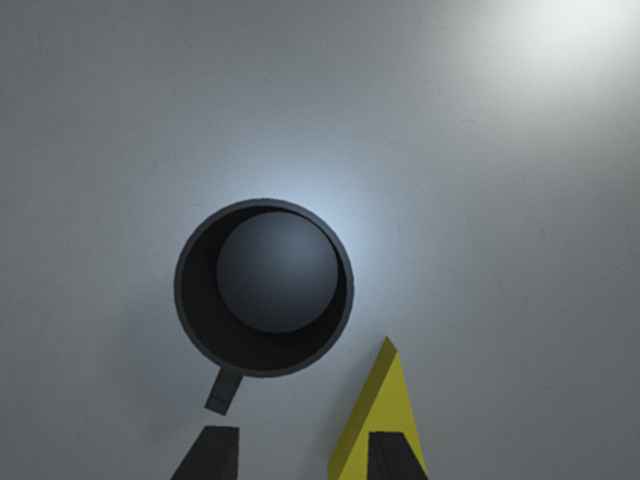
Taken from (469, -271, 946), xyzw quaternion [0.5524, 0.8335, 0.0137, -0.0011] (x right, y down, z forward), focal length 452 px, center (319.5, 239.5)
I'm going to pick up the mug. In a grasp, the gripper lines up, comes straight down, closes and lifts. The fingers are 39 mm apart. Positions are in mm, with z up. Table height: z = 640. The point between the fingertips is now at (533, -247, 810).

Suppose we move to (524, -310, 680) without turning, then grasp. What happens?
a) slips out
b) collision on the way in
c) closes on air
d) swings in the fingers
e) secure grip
e

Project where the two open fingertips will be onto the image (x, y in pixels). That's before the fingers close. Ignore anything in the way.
(181, 288) and (248, 291)

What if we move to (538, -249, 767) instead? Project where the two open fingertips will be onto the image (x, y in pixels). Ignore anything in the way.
(248, 410) and (346, 413)

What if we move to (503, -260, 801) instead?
(243, 341) and (364, 345)

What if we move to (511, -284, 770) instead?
(188, 315) and (288, 319)

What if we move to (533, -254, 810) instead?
(217, 443) and (346, 447)
